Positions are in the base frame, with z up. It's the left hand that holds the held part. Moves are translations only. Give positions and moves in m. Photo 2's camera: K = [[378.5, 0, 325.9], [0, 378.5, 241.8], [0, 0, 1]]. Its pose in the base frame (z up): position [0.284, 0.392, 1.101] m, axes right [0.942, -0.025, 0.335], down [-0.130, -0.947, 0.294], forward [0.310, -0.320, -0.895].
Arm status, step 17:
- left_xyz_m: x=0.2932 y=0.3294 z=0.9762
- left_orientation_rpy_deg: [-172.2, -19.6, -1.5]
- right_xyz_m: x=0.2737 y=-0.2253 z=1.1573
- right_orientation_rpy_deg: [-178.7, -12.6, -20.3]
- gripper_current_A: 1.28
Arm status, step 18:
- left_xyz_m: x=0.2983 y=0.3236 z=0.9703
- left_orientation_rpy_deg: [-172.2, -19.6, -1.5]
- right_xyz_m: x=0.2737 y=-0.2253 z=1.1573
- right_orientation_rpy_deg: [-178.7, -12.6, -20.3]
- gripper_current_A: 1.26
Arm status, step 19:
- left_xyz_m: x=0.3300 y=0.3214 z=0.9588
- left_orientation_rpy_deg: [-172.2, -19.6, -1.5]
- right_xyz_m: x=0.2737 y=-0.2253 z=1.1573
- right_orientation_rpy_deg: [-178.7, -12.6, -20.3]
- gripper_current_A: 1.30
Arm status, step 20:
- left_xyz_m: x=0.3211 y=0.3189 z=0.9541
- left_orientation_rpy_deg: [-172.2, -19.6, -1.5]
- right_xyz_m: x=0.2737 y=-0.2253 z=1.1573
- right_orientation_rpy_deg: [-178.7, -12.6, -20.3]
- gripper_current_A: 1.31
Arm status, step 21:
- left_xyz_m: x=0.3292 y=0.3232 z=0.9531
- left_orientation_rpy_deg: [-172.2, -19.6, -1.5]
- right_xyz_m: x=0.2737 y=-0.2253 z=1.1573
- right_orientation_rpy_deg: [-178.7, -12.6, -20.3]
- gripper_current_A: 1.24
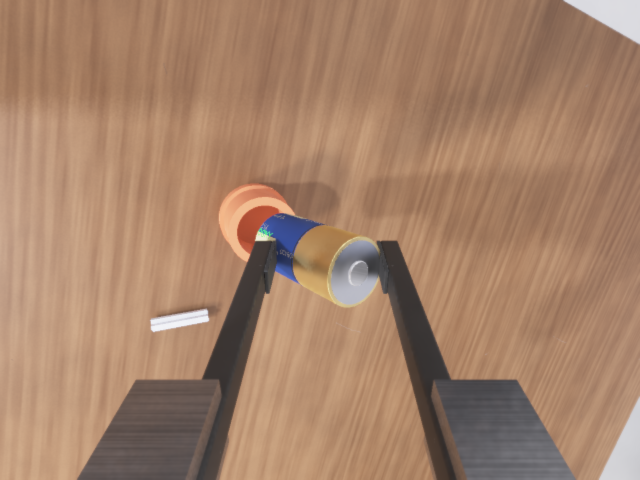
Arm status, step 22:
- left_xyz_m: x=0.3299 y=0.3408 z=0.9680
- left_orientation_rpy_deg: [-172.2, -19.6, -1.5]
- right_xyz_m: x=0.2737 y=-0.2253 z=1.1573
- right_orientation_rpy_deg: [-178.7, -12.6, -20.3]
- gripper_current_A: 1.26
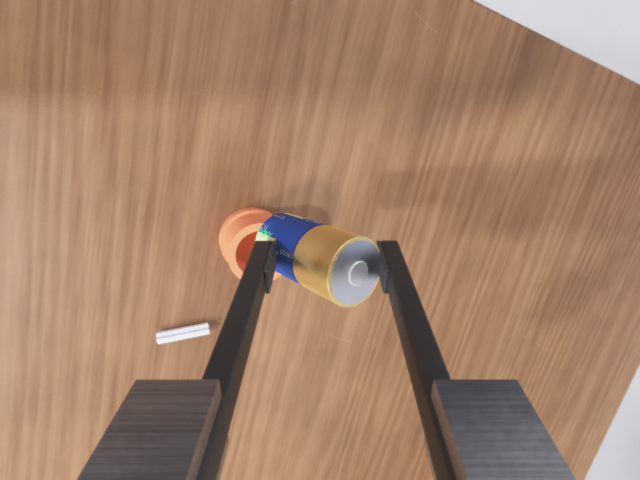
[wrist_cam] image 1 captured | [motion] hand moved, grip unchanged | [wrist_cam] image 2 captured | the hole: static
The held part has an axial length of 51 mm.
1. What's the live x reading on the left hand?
0.3299 m
